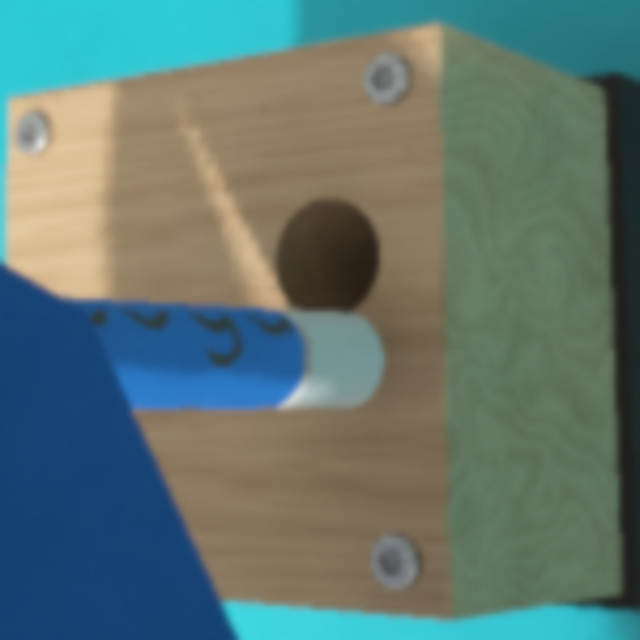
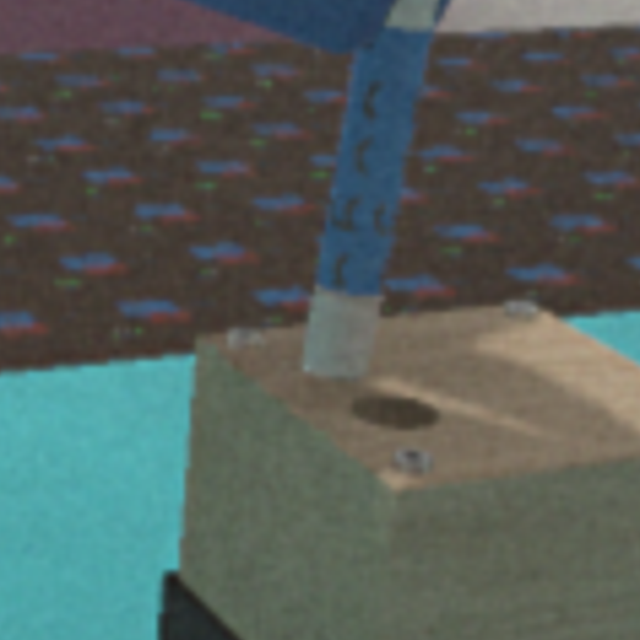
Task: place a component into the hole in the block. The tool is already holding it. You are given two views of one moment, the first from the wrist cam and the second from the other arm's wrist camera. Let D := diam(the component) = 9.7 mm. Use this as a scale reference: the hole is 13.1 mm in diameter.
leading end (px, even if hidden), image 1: (350, 360)
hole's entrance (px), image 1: (326, 258)
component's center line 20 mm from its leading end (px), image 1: (220, 357)
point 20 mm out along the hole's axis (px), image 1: (215, 240)
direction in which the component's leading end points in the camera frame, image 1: [0.72, 0.08, 0.69]
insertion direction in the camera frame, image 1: [0.65, 0.11, 0.75]
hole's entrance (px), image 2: (395, 411)
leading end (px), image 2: (333, 373)
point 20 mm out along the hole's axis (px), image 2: (410, 279)
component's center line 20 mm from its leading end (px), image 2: (357, 242)
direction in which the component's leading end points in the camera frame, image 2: [-0.12, 0.94, 0.31]
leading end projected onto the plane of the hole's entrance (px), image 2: (331, 387)
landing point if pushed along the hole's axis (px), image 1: (361, 361)
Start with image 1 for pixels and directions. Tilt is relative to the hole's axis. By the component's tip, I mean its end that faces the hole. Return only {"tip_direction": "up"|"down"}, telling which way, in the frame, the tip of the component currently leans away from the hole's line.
{"tip_direction": "up"}
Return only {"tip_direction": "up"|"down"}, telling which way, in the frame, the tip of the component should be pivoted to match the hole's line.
{"tip_direction": "down"}
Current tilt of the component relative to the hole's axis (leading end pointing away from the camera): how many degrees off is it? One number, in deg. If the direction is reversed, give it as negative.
-6
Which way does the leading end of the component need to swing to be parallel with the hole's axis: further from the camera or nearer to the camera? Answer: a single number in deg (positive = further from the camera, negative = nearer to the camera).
6
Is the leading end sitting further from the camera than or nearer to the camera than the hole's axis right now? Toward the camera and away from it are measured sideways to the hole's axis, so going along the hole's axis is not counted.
nearer
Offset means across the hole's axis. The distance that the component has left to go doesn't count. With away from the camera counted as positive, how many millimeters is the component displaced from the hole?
-6 mm
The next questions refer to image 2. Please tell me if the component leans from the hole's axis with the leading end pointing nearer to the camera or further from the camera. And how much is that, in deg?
nearer, 4°
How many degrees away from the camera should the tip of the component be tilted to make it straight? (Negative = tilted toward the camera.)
4°
